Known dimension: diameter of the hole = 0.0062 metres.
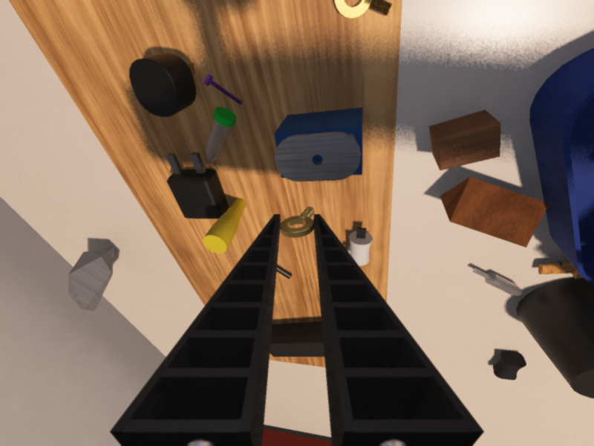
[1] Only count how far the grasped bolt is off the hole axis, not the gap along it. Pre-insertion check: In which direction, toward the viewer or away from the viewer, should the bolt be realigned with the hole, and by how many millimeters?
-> Toward the viewer, 32.2 mm
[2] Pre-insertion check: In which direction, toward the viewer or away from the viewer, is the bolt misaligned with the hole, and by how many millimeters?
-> Away from the viewer, 32.2 mm
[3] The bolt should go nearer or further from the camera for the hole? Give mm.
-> Nearer, 32.2 mm.
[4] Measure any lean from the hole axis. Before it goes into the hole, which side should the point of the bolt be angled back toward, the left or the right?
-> It should be angled back toward the left.
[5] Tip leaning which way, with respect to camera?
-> Toward the camera.
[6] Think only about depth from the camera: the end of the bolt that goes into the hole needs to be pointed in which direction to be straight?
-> Away from the camera
